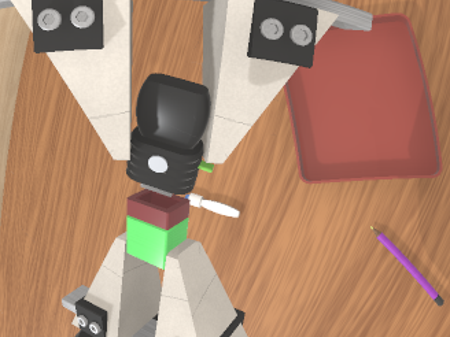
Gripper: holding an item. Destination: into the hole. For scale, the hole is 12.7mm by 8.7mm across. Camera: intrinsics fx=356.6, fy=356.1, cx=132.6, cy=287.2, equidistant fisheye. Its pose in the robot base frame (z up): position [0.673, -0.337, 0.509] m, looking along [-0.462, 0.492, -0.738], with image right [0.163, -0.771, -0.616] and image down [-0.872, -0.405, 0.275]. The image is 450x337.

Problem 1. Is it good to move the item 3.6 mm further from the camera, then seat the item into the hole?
No. That move goes the wrong way. Tilt the item's back end 6° to the left and 19° further from the camera, pivoting on its tip. Roll it 18° clockwise, as seen from its back end. Shift the item 3.6 mm nearer to the camera. Then slide it straight in.
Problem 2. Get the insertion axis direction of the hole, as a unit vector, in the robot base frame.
[-0.97, 0.00, -0.24]
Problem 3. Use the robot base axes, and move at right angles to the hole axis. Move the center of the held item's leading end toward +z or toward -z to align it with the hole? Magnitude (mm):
+z, 2.8 mm
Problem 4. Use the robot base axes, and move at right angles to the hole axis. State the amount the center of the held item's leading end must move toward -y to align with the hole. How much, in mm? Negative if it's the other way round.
2.1
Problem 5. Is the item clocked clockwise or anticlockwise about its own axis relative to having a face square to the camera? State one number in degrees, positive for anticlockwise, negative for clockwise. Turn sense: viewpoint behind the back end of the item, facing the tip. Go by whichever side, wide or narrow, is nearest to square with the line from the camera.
-12
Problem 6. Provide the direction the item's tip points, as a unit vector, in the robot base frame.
[-0.86, 0.27, -0.44]
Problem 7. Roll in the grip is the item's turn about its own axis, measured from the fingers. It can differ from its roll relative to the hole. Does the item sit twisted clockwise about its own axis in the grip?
yes
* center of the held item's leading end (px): (159, 186)
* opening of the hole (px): (158, 198)
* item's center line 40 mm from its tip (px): (177, 87)
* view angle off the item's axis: 48°
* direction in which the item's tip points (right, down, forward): [-0.08, 0.52, 0.85]
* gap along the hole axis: 3.6 mm
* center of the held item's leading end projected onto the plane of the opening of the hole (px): (158, 194)
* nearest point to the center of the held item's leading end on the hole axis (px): (159, 189)
